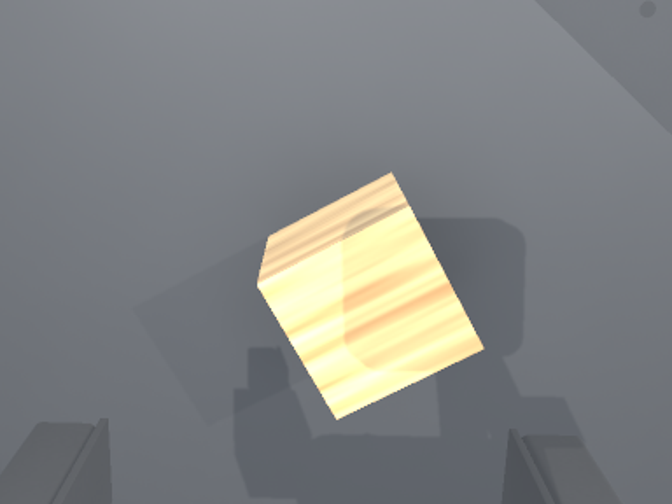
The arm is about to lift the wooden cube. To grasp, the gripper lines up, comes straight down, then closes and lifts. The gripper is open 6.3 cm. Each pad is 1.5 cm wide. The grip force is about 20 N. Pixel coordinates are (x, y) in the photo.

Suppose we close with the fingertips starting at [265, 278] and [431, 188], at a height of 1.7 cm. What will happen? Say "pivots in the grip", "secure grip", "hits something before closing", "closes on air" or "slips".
secure grip
